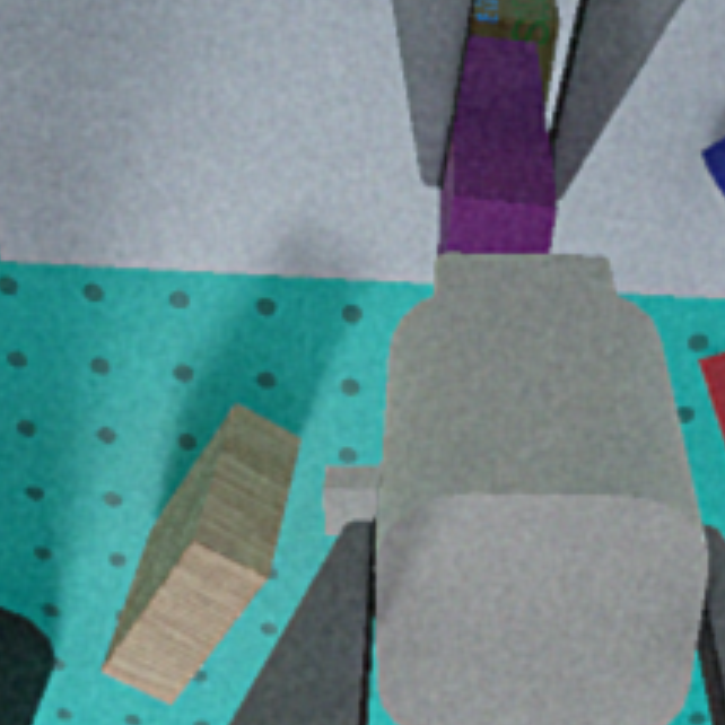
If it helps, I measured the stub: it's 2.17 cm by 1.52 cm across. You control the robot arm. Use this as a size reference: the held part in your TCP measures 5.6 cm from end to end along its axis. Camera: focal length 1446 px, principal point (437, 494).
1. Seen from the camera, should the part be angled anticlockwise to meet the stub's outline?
No
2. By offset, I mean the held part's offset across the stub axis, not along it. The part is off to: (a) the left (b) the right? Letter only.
b
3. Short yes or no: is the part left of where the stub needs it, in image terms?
No
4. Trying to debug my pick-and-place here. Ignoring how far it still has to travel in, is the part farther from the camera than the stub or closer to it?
Farther
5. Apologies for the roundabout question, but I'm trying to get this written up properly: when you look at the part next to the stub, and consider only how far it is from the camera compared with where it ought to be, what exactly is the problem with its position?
It's too far from the camera
